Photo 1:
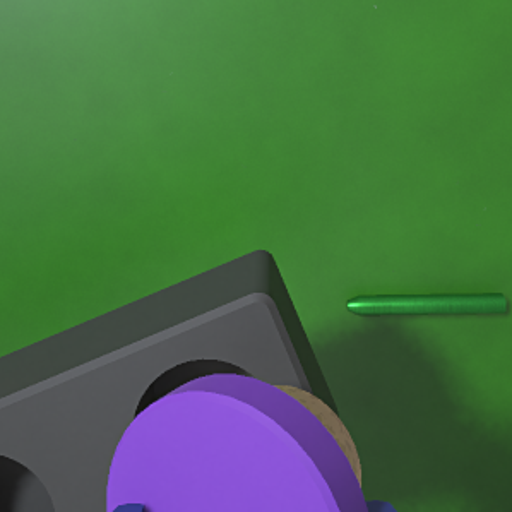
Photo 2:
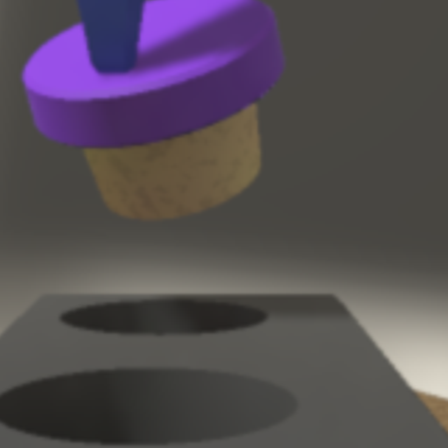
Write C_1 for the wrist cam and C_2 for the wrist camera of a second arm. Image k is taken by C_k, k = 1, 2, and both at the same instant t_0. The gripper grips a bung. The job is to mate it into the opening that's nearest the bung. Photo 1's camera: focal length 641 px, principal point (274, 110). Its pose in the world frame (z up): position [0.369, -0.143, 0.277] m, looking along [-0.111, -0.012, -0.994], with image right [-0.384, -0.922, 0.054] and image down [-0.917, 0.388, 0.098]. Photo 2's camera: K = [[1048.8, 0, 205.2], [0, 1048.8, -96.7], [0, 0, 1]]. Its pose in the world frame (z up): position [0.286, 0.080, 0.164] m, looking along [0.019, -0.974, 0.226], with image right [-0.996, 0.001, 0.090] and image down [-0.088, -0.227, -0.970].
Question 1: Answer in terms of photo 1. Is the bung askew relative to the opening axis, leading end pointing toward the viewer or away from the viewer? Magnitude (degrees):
Away, 1°

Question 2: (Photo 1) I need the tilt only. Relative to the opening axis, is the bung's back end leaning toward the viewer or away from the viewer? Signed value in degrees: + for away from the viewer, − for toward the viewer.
-1

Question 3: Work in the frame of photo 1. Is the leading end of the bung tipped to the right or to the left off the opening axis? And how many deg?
Right, 27°

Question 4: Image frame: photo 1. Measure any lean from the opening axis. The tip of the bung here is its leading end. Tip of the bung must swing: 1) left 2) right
1

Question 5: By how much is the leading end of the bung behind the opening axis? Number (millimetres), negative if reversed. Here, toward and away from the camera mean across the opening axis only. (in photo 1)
-7

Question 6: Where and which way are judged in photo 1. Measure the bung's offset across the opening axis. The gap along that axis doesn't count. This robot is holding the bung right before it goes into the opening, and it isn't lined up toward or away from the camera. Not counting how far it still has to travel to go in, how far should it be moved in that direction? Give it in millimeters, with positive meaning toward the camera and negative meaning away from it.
-7 mm

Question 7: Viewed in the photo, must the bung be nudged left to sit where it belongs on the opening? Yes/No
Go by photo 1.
Yes

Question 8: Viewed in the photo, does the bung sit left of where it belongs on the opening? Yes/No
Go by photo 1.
No
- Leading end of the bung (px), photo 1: (289, 462)
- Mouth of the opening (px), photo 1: (206, 432)
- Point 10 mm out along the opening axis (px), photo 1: (201, 456)
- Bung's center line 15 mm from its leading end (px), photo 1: (253, 501)
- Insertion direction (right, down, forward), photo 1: [-0.01, -0.02, 1.00]
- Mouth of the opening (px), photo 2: (164, 315)
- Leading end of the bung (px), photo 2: (182, 176)
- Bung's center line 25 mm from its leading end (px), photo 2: (151, 51)
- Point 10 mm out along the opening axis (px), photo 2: (164, 251)
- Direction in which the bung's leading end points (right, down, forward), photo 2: [0.22, 0.95, 0.21]
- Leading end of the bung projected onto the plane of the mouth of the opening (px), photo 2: (181, 297)
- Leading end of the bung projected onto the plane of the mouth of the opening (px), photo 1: (287, 409)

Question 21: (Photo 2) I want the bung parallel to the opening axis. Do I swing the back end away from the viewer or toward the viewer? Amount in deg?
Away, 24°

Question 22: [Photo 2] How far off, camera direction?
19 mm too far from the camera.
